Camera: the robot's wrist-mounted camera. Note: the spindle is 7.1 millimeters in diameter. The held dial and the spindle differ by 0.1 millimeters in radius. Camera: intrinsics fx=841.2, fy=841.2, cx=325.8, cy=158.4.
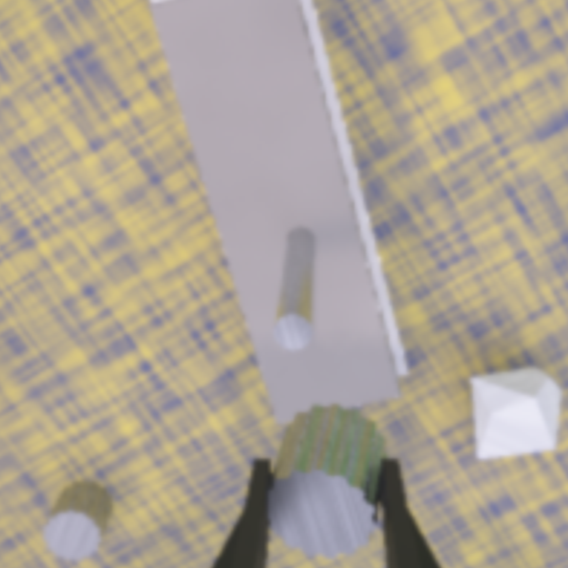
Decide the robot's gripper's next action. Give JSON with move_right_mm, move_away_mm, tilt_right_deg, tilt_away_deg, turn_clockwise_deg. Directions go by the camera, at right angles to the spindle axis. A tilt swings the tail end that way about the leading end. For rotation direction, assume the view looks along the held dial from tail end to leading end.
{"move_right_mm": -7.9, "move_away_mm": -6.4, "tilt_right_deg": 10, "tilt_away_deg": -9, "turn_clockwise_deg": 0}
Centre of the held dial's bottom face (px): x=335, y=445
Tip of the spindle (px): x=293, y=332
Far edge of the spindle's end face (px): x=292, y=349
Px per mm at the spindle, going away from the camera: 4.9
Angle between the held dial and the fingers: 13°
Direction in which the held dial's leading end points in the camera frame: [0.18, -0.38, 0.91]
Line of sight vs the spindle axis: 26°
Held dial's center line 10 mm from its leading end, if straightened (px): x=336, y=485
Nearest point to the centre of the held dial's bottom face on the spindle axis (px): x=286, y=407
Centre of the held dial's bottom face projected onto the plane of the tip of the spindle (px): x=334, y=364
